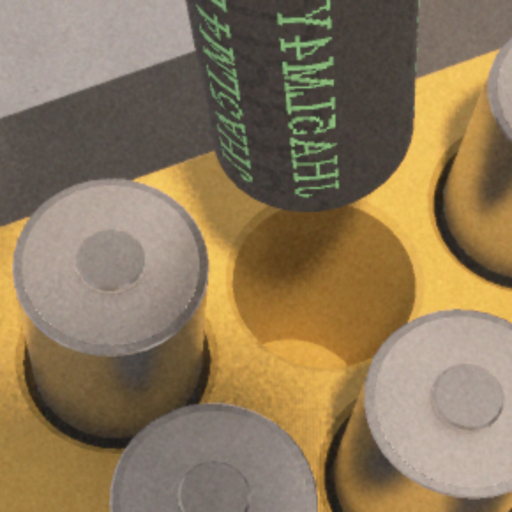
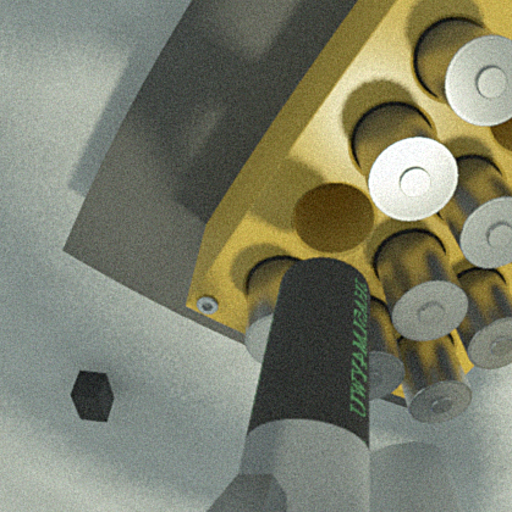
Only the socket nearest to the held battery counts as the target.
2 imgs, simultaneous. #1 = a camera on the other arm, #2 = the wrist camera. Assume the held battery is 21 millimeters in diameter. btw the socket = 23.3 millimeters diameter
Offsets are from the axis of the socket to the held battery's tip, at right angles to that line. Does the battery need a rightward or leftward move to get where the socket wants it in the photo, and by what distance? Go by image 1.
Rightward, 5.3 mm

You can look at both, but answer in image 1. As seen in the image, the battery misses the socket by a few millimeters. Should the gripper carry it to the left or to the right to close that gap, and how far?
To the right, 5.3 mm

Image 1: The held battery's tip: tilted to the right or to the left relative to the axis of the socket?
right

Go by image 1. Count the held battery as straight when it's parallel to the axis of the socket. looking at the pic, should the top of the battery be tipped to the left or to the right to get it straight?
right
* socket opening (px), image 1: (325, 279)
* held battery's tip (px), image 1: (312, 126)
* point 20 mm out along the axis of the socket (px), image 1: (345, 200)
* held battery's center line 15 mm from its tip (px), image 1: (305, 33)
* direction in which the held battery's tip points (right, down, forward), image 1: [0.14, 0.35, 0.93]
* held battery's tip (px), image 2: (324, 292)
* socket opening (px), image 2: (334, 220)
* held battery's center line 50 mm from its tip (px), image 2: (304, 480)
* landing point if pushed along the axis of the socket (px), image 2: (316, 225)
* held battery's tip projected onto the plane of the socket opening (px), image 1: (284, 266)
